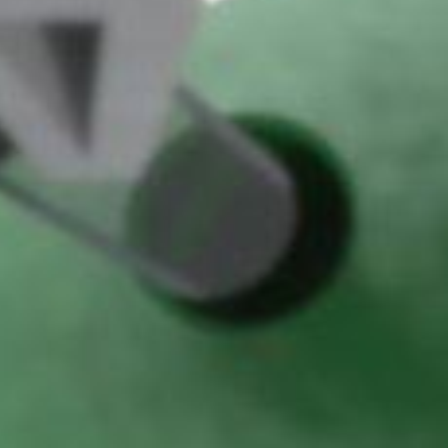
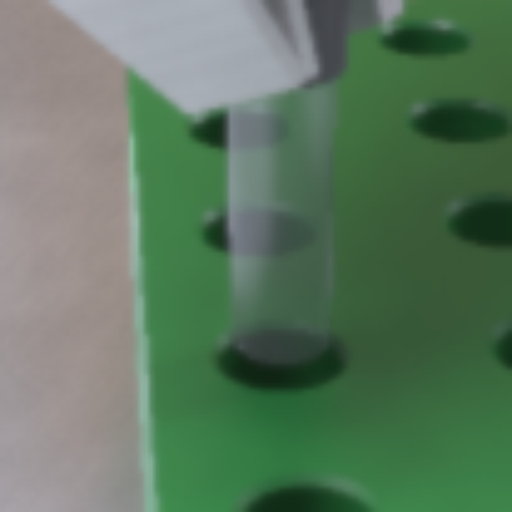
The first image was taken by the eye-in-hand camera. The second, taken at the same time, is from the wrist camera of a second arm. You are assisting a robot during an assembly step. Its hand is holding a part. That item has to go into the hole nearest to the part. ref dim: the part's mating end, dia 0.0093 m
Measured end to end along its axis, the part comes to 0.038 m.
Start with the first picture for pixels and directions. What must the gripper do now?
It's lined up and straight, so push it straight in.
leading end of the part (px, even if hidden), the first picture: (214, 220)
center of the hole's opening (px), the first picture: (241, 221)
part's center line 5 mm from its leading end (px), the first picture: (178, 194)
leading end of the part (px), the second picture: (280, 341)
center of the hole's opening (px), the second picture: (280, 354)
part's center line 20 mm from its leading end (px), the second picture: (281, 146)
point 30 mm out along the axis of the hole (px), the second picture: (280, 60)
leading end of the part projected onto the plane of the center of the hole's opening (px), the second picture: (280, 359)
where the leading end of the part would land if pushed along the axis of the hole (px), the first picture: (228, 229)
